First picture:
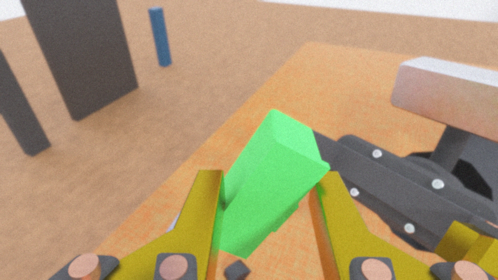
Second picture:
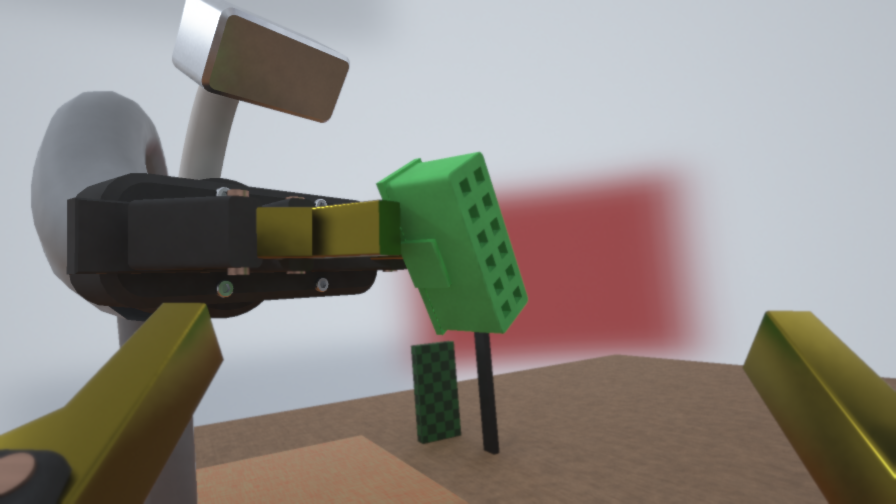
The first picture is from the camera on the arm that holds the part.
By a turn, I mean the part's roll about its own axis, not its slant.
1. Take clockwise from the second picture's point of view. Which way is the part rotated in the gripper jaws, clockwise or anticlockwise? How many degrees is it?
30° anticlockwise
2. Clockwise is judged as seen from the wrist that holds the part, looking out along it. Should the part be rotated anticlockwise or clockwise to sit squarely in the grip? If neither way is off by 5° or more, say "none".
anticlockwise
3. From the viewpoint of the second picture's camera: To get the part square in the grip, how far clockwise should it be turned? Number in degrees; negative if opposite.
30
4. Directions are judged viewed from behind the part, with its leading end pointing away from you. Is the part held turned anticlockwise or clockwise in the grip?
clockwise
